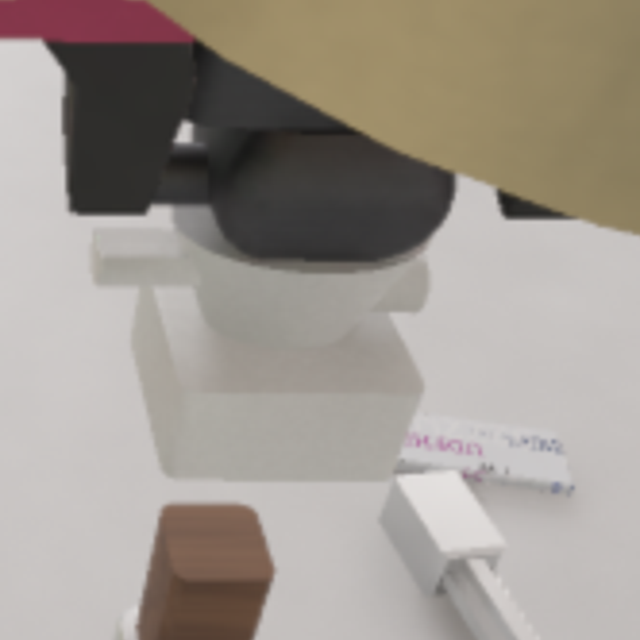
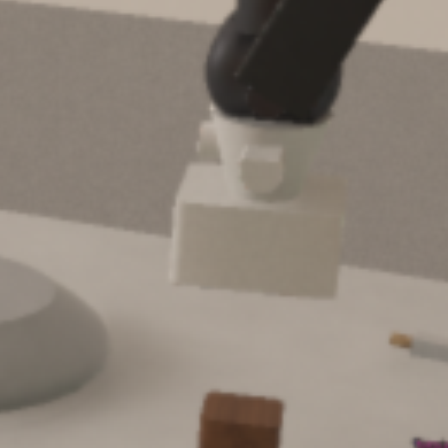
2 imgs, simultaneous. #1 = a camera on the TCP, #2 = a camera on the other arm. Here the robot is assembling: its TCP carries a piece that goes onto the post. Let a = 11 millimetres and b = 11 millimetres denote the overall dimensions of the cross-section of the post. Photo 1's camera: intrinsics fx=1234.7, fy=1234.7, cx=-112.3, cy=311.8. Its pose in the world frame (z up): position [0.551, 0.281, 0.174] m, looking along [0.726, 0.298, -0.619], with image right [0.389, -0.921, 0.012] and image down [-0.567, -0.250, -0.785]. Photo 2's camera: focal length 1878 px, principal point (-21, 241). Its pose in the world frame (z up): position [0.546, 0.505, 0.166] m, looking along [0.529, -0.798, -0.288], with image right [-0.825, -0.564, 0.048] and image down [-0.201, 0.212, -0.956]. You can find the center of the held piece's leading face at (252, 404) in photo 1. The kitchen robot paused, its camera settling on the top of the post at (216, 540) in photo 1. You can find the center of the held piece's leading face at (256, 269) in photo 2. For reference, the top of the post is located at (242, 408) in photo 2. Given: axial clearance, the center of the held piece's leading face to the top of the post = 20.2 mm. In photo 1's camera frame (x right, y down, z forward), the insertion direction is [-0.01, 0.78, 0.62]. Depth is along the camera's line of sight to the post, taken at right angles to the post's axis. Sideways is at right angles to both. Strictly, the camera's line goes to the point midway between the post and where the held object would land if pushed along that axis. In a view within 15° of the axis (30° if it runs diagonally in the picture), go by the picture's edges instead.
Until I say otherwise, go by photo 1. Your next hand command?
It's lined up and straight, so guide it straight on.

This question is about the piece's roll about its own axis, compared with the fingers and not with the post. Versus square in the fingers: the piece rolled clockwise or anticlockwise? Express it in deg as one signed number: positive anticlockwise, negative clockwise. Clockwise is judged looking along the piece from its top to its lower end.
0
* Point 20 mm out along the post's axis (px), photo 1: (252, 406)
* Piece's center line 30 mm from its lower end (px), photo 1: (321, 141)
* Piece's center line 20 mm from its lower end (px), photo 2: (269, 124)
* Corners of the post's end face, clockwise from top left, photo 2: (206, 390), (284, 399), (281, 428), (199, 418)
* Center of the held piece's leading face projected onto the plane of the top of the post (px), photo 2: (242, 408)
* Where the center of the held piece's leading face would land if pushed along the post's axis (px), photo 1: (216, 540)
